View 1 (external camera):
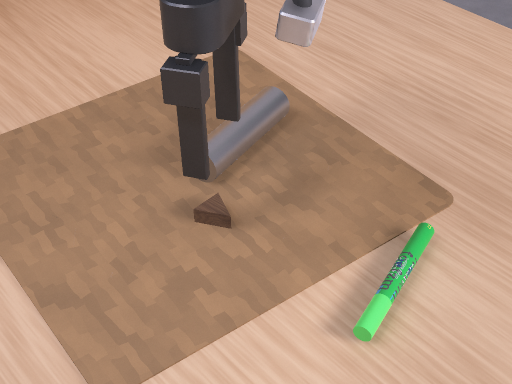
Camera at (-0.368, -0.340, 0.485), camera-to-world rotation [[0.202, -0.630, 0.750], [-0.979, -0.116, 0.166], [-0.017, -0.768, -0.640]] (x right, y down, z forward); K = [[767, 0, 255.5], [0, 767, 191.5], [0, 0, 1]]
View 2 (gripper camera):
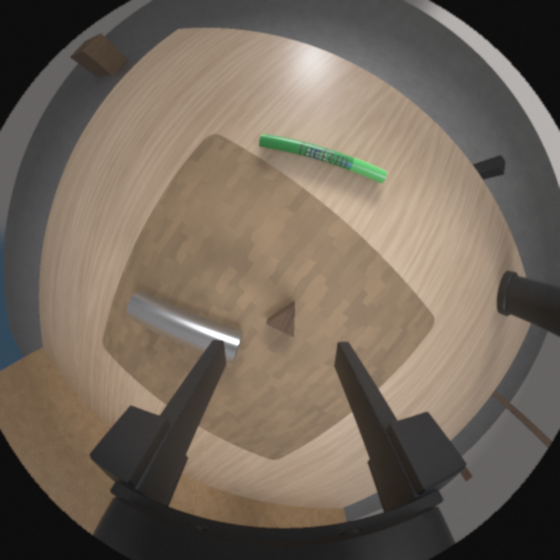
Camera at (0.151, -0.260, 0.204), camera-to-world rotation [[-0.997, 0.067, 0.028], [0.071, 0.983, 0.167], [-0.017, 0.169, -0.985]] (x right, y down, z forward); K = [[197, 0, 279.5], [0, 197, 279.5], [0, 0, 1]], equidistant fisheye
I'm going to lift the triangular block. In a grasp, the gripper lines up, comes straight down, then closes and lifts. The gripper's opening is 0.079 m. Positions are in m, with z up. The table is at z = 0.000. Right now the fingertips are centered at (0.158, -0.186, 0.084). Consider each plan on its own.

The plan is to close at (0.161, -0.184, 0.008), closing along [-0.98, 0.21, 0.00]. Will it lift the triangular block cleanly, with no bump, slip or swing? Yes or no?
Yes

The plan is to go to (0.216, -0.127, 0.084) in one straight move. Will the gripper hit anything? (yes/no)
no

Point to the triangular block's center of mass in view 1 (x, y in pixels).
(214, 212)

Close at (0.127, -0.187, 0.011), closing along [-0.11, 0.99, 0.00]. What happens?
The fingers miss it, and close on air.

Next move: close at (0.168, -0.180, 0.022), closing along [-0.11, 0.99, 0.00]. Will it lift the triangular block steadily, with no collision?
No

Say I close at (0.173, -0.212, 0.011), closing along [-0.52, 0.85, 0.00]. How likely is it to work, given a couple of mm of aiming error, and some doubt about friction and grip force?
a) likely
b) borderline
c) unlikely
c

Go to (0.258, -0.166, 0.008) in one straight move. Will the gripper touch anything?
Yes.

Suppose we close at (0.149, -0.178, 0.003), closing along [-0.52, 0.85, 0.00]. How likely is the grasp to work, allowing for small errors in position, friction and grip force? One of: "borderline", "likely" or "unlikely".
likely

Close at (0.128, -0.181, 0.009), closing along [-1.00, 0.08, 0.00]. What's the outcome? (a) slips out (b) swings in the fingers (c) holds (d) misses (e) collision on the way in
e

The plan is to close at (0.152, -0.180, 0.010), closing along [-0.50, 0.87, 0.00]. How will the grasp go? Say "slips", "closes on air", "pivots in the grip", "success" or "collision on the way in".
success
